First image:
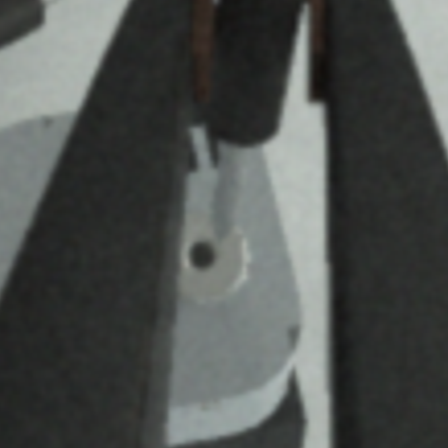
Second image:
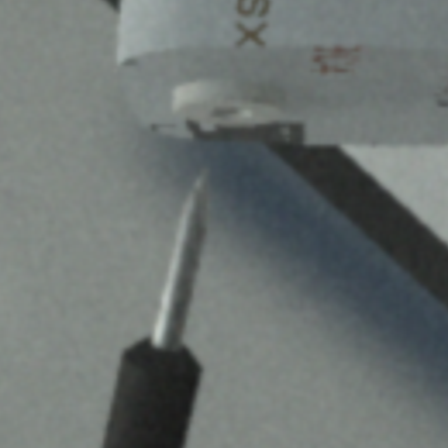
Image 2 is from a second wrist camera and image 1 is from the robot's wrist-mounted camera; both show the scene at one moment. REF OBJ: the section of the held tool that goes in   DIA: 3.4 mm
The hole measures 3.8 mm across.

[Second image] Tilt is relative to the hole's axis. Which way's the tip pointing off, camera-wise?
Toward the camera.

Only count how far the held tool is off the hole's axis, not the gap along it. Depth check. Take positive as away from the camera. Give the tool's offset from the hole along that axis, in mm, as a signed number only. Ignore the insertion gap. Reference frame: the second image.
-1

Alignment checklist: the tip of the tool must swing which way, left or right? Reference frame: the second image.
left

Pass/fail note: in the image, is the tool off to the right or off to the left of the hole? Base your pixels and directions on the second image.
Off to the left
